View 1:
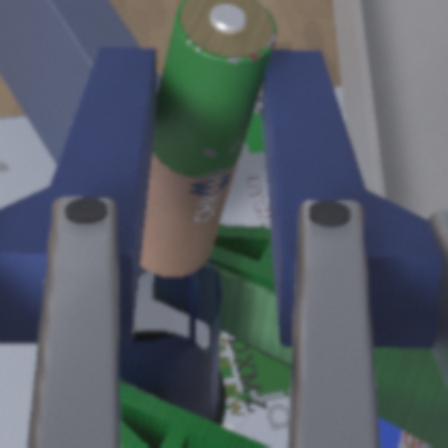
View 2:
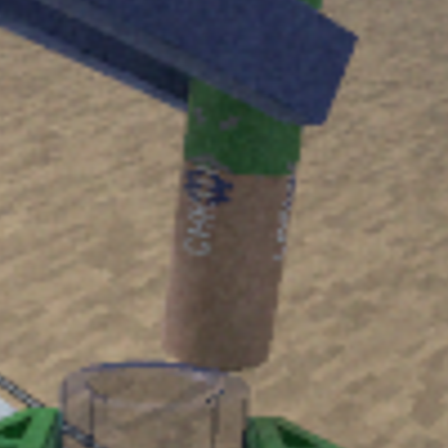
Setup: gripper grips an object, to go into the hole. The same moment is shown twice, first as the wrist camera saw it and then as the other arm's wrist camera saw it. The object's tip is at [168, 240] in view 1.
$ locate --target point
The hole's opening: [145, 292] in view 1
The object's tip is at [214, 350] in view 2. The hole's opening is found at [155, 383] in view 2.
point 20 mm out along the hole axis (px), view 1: [142, 215]
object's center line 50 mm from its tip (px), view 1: [227, 22]
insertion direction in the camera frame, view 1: [-0.02, 0.77, 0.63]
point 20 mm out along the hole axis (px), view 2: [160, 231]
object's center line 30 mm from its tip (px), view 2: [245, 122]
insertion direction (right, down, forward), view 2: [-0.04, 0.98, 0.19]
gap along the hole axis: 4.8 mm
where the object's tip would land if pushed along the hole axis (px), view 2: [213, 386]
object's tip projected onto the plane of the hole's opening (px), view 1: [168, 257]
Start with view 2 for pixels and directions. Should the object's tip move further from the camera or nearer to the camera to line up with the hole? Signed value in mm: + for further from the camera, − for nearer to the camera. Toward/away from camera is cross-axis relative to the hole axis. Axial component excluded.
0.2
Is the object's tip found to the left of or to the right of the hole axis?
right
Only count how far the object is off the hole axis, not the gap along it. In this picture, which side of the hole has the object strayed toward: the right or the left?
It has strayed toward the right.
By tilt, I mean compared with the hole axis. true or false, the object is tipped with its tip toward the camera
false
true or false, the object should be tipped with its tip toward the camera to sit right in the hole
true
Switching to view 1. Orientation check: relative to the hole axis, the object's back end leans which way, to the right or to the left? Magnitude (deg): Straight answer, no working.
right, 10°
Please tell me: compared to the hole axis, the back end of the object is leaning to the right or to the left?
right
